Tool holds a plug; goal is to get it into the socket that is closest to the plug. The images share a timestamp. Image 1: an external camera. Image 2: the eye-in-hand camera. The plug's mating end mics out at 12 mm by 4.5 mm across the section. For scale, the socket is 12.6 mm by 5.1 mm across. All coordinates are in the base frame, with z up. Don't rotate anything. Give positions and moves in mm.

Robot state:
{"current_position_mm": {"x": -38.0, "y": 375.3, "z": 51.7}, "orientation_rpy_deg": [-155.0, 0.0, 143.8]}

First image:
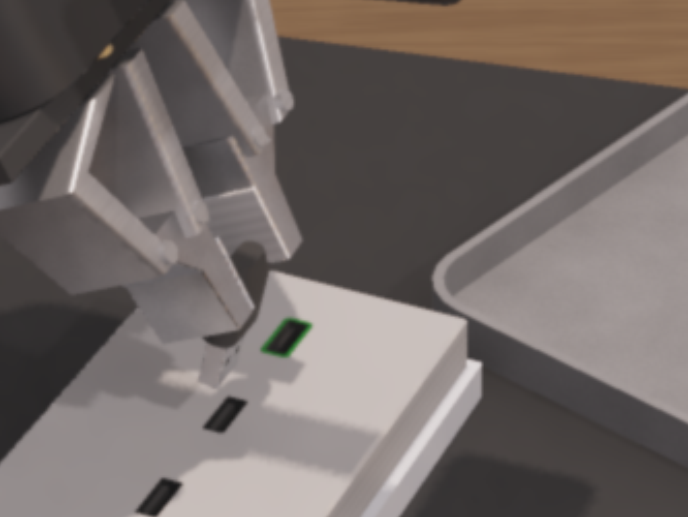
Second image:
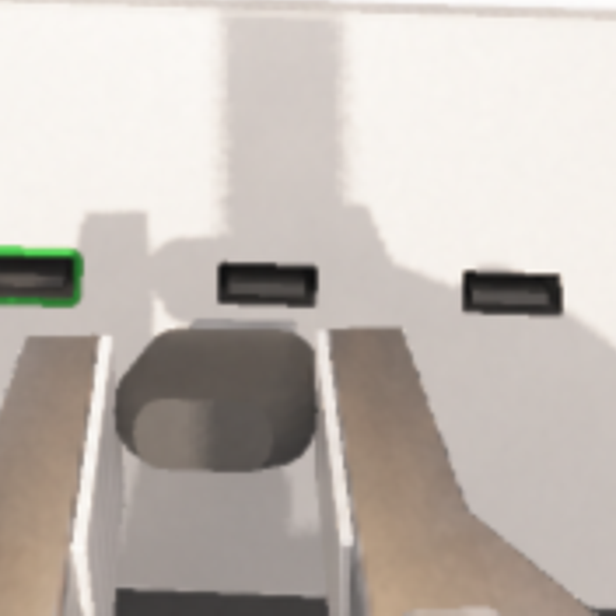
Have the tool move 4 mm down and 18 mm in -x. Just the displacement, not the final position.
{"x": -18.0, "y": 0.0, "z": -4.0}
